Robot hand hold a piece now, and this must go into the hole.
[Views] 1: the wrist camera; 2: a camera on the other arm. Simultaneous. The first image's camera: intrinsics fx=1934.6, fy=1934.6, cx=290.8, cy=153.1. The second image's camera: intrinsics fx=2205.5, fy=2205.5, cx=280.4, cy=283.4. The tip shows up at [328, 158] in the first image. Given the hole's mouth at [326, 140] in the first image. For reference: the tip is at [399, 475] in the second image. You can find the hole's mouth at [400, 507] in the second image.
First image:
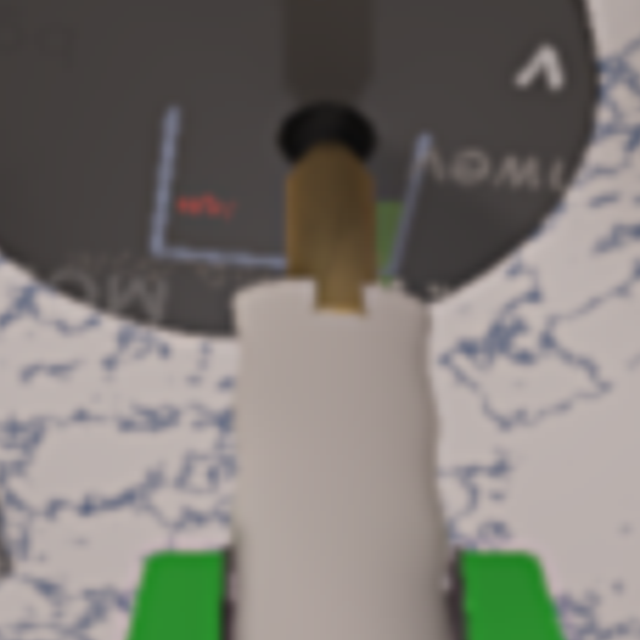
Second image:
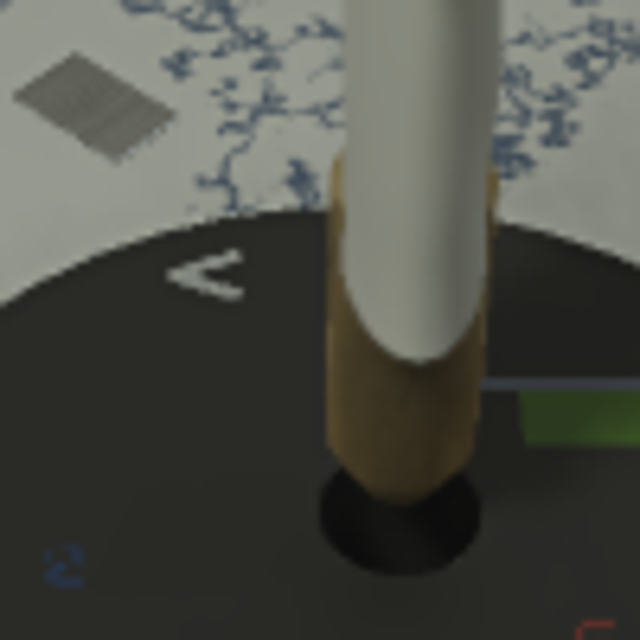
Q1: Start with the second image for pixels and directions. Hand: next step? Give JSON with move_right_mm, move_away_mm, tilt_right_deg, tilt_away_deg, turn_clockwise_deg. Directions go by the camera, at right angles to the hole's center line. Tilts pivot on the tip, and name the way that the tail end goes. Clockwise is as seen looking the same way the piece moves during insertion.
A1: {"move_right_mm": 0.1, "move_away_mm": -0.1, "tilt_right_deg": 0, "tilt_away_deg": 0, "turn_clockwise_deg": 0}
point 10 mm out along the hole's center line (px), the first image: [329, 228]
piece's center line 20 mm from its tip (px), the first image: [334, 347]
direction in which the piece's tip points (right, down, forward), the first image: [-0.01, -0.68, 0.73]
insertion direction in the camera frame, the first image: [0.00, -0.68, 0.73]
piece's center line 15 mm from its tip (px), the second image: [410, 252]
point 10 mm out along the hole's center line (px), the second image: [407, 369]
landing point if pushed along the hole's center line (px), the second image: [397, 505]
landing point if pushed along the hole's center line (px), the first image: [328, 139]
